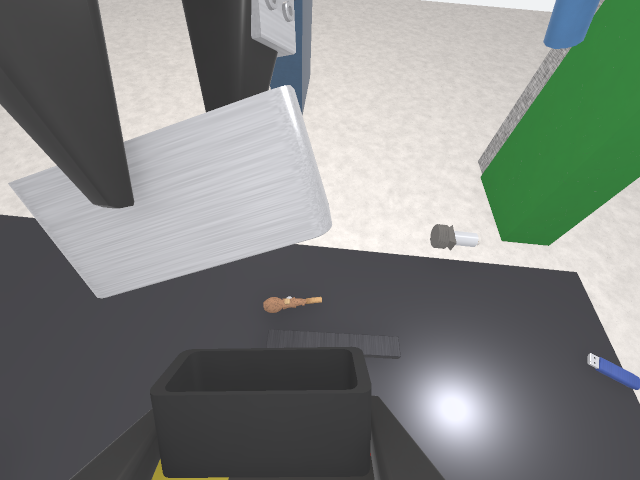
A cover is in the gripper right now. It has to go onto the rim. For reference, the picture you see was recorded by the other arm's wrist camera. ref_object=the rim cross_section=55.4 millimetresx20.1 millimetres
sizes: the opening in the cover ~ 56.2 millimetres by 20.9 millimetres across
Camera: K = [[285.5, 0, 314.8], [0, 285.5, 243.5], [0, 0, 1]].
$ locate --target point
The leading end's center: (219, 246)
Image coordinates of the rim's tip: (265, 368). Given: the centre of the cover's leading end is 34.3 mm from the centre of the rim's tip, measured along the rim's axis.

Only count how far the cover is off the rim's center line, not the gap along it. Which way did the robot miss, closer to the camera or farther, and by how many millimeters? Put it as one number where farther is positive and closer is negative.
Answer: +3 mm
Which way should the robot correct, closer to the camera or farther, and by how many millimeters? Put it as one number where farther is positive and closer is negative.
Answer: -3 mm
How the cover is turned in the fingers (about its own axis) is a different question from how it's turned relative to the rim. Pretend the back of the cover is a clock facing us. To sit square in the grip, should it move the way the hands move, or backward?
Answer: It should move the way the hands move, 23.3°.
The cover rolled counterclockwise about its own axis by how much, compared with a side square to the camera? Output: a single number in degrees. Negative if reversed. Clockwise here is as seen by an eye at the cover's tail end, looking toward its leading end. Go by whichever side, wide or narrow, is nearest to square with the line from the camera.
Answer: -26.0
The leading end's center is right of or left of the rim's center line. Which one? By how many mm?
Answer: left, 9 mm
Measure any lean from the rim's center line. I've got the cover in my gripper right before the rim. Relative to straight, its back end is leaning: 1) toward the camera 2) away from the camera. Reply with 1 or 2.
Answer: 1
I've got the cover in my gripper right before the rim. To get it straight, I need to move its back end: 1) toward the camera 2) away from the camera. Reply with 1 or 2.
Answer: 2
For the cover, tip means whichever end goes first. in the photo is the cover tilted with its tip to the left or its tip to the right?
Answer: right
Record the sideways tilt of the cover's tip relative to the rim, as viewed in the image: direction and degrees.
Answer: Right, 18.9°
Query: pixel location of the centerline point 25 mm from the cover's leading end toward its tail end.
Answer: (169, 147)
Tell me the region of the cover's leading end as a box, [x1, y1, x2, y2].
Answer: [88, 200, 334, 303]
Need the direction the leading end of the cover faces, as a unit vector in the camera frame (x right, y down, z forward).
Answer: [0.29, 0.86, 0.42]
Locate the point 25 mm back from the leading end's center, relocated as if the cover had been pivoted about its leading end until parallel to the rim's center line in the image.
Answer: (210, 143)
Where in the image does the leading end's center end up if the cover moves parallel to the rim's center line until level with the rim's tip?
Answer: (231, 367)
